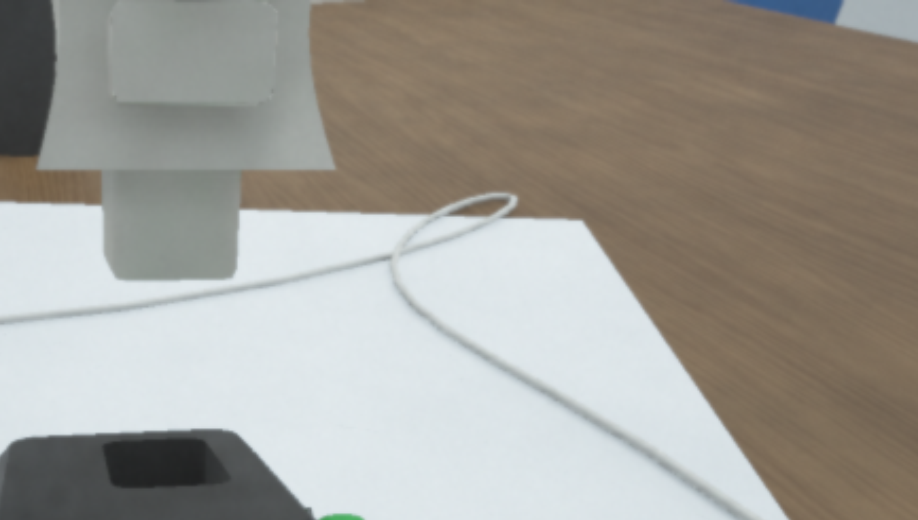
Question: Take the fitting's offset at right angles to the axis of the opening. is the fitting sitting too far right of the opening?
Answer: yes

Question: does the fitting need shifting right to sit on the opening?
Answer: no

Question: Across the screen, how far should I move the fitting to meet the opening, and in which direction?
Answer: 0.8 mm to the left

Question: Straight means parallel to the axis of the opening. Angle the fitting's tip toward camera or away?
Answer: toward
